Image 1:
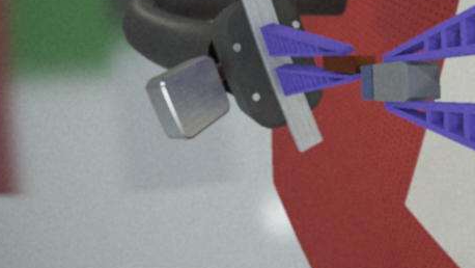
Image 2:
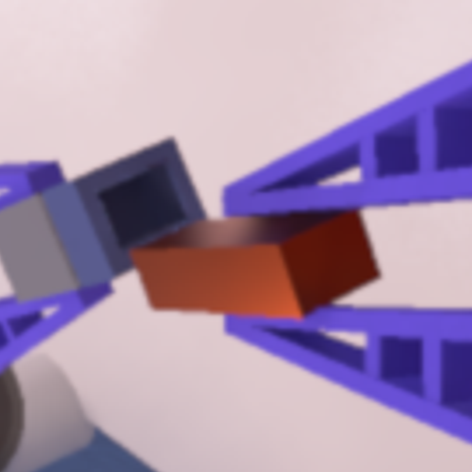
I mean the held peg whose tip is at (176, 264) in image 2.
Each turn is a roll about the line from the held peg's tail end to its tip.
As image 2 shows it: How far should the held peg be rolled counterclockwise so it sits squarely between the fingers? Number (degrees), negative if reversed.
-20.4

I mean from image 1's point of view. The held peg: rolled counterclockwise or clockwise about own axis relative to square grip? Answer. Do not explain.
clockwise
